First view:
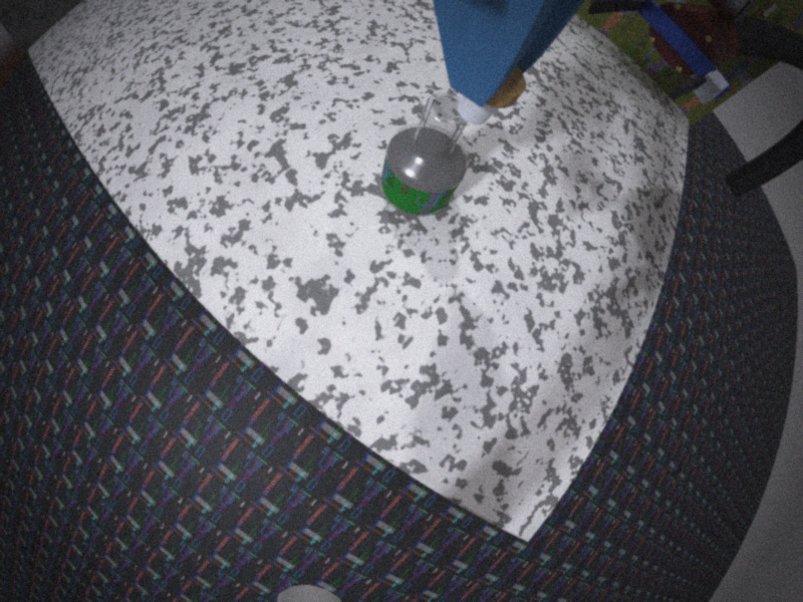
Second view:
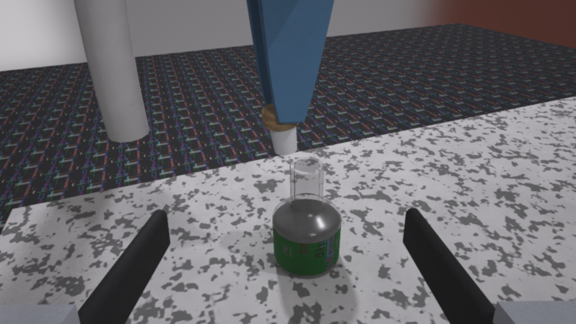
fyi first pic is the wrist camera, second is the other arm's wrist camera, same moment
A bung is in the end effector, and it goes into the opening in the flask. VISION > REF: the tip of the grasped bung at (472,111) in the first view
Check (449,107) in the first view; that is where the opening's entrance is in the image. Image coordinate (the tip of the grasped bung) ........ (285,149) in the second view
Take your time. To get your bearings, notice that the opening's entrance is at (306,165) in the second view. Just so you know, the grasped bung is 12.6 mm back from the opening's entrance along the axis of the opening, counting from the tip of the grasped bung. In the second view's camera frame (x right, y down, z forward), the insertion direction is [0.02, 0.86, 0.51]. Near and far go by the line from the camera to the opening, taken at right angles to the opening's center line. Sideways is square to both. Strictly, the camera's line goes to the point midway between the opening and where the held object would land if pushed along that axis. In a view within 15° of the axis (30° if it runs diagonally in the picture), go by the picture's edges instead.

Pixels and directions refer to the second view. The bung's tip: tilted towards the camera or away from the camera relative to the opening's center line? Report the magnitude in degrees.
0.8° towards
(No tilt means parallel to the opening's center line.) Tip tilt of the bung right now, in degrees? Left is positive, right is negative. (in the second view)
-5.6°
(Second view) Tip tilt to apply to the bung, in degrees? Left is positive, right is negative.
+5.6°
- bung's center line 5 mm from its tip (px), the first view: (476,106)
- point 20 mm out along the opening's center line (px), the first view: (460,81)
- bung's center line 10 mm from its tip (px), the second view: (284,136)
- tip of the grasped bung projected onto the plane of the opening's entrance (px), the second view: (286,165)
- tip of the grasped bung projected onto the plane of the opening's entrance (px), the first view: (464,127)
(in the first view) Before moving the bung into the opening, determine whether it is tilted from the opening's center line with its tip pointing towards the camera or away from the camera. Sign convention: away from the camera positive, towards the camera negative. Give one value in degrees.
4.0
